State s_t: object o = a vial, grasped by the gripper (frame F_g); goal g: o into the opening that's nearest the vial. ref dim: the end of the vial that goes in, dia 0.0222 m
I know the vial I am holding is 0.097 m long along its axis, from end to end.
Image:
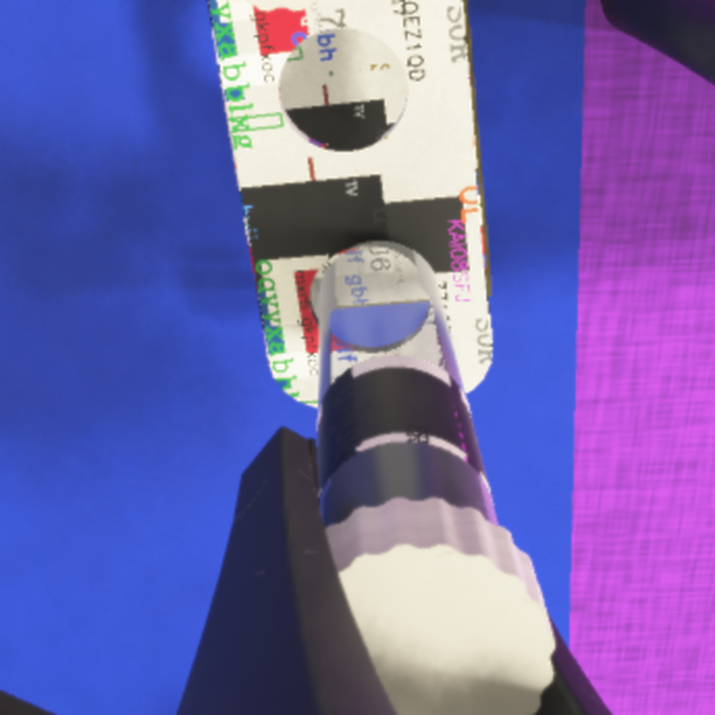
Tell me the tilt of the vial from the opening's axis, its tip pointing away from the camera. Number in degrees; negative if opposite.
5
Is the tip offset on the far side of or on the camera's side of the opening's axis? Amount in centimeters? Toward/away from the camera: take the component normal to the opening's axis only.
0.37 cm to the camera's side
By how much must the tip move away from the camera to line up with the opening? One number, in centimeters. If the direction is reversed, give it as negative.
0.37
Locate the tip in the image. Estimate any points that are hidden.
[379, 295]
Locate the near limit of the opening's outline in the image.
[372, 246]
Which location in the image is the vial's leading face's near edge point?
[381, 244]
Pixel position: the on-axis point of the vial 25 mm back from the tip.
[385, 354]
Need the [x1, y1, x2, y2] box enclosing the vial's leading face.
[325, 244, 433, 344]
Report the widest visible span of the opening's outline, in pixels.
121
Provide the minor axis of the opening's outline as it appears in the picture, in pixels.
106
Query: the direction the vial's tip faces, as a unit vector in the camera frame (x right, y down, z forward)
[0.05, -0.30, 0.95]
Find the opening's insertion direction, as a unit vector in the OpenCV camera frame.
[0.11, -0.38, 0.92]
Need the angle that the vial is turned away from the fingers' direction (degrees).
8
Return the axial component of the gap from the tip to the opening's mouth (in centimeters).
0.45
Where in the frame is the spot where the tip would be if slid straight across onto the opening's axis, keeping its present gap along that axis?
[369, 312]
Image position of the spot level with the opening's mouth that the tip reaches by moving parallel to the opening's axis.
[379, 283]
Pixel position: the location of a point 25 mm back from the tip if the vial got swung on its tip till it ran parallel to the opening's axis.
[376, 366]
